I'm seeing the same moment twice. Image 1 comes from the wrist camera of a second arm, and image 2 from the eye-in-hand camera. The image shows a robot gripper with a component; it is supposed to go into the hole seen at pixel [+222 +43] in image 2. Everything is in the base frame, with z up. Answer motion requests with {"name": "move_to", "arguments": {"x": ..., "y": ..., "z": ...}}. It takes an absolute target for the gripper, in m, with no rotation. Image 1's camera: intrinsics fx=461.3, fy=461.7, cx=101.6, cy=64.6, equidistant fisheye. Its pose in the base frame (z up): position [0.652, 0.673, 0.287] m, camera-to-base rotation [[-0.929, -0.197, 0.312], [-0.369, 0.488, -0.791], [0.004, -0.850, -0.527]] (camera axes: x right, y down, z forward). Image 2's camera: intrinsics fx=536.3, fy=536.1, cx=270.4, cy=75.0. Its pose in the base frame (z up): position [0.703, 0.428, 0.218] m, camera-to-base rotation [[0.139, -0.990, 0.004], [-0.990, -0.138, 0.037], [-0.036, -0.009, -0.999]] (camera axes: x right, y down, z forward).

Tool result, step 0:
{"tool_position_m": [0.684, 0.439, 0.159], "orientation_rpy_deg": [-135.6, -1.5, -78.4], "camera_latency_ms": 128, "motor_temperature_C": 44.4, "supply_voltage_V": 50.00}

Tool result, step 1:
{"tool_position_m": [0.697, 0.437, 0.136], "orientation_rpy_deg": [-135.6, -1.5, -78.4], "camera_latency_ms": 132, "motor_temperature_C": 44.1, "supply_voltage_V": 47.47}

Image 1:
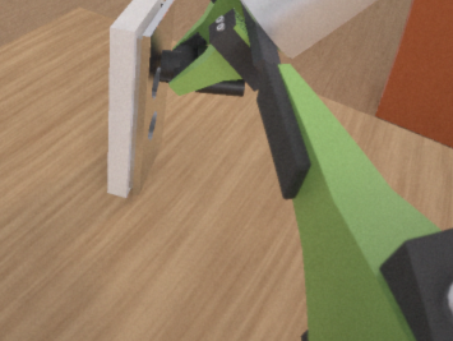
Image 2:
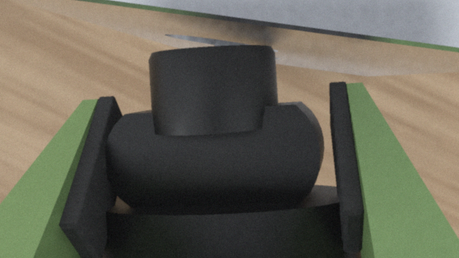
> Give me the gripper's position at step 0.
[0.684, 0.439, 0.159]
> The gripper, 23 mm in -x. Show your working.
Now at [0.697, 0.437, 0.136]
Move by [-0.023, 0.000, 0.000]
x: 0.697 - 0.023 = 0.674
y: 0.437 + 0.000 = 0.437
z: 0.136 + 0.000 = 0.136
=> {"name": "move_to", "arguments": {"x": 0.674, "y": 0.437, "z": 0.136}}
